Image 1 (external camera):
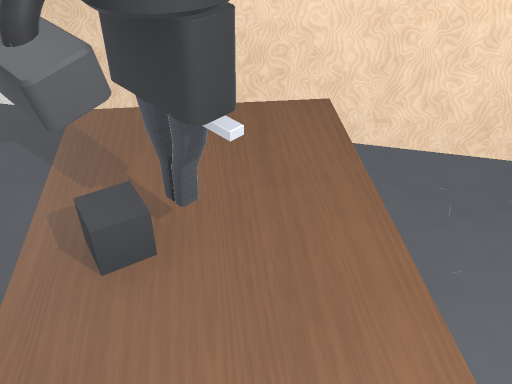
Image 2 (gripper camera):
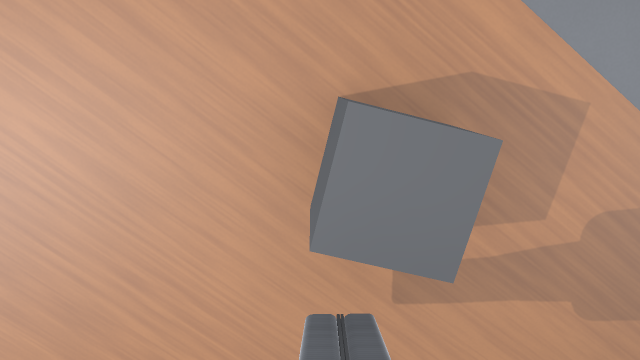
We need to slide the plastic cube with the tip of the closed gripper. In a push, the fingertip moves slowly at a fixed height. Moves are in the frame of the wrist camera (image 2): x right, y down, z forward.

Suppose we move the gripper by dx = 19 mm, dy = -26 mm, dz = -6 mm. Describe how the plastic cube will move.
It slides, and turns counterclockwise by about 20° (seen from above).
